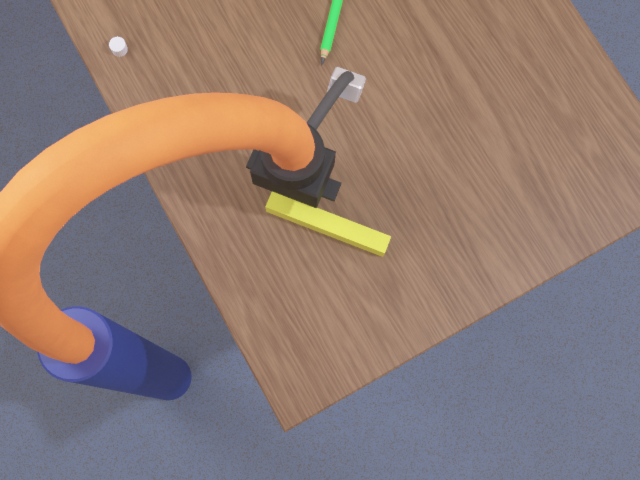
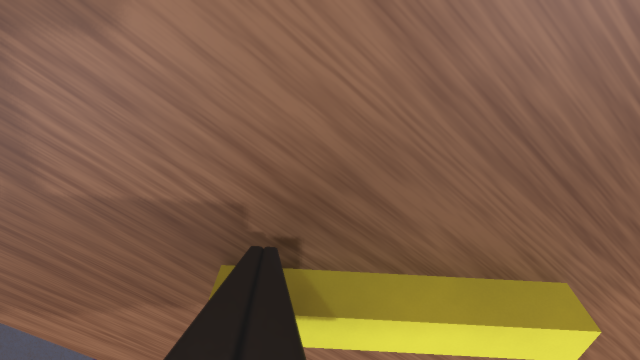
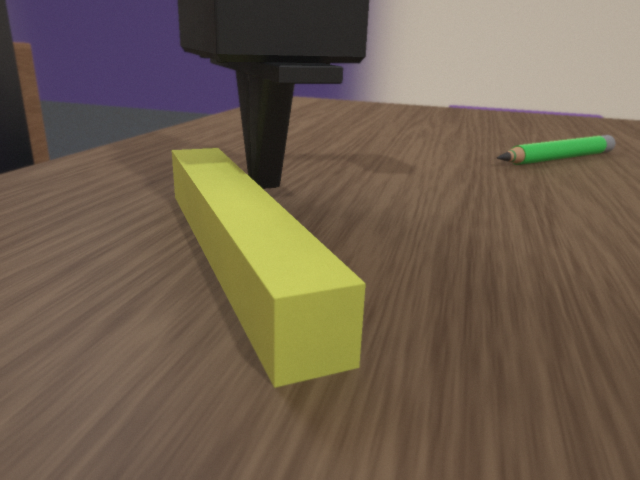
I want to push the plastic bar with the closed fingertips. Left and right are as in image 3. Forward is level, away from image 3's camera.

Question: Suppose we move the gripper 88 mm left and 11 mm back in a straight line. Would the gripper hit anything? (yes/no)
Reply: yes
